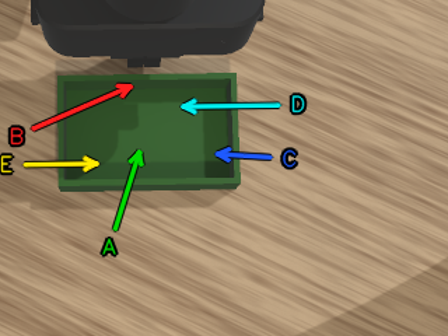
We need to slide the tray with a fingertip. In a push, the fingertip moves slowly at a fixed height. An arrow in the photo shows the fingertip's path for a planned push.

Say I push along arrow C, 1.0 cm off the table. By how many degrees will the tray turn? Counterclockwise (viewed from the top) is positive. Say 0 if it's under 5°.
0
